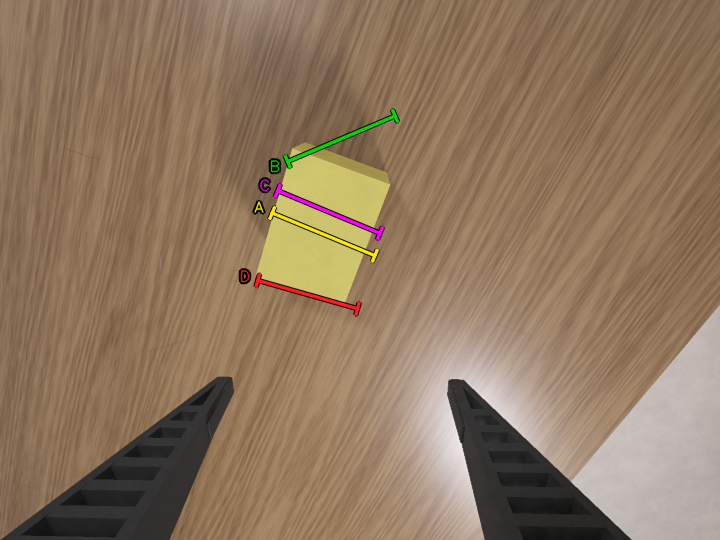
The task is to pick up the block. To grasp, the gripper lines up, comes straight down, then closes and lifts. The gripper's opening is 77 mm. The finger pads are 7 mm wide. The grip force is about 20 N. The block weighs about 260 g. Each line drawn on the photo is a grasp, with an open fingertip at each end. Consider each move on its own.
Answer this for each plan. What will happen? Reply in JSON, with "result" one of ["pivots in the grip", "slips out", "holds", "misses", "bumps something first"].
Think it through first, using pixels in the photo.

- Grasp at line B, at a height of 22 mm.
Open fingertips: (287, 161) and (395, 115)
Way in: clear.
The fingers overlap it by 30 mm from their tips.
They meet a corner or a slope.
That's too steep for friction to hold.
Answer: {"result": "slips out"}

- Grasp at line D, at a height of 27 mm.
Open fingertips: (257, 280) and (357, 308)
Way in: clear.
Between the pads: nothing. They close 8 mm to the side of it.
Answer: {"result": "misses"}
